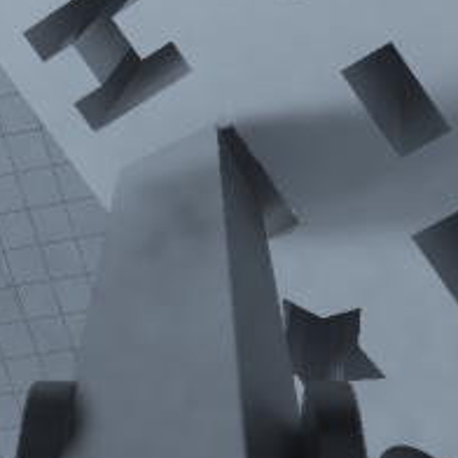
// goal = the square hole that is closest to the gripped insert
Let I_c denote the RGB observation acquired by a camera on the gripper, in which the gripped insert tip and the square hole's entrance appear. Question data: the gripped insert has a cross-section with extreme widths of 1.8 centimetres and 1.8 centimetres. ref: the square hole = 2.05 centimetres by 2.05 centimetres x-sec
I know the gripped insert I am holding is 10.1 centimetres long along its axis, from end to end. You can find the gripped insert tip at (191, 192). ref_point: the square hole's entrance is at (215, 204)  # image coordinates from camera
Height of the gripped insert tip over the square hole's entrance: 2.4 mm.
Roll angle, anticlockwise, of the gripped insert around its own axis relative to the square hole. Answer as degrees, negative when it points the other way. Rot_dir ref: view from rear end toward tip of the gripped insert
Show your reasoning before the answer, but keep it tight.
Across its tip, its midline runs from (143, 215) to (239, 169)
Matched to the square hole, that would run from (147, 221) to (235, 162)
So it's rolled about 9° clockwise
Answer: -9

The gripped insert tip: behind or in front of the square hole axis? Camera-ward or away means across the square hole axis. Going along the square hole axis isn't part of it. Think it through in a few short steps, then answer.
Tip at (191, 192), square hole at (215, 204)
Gap along the axis ≈ 2.4 mm
Pushed straight in, it lands at (193, 186)
Its miss has a component of 8.7 px toward the viewer
Scale that way ≈ 5.3 px/mm
Offset = 8.7 / 5.3 = 1.6 mm
Answer: in front

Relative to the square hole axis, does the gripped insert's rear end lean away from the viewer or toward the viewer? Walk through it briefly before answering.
If it were straight, the gripped insert would be seen about 28° from end-on
It's seen about 18° from end-on
Its rear end leans 28 - 18 = 10° toward the viewer, so its tip points away from the viewer
Answer: toward

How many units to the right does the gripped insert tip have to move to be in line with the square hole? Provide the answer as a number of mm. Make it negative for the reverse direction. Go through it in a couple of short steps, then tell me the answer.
Tip at (191, 192), square hole at (215, 204)
Gap along the axis ≈ 2.4 mm
Pushed straight in, it lands at (193, 186)
Its miss has a component of 27.3 px to the left
Scale that way ≈ 5.9 px/mm
Offset = 27.3 / 5.9 = 4.6 mm
Answer: 4.6

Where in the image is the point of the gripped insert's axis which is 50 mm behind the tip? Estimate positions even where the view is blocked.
(191, 323)

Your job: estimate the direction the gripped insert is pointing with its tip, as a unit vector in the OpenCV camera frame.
[0.00, -0.12, 0.99]

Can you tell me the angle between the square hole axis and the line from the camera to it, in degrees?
28°

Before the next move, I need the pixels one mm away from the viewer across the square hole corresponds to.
5.3

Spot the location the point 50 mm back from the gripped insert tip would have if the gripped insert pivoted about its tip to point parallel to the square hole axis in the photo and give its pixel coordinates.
(117, 367)
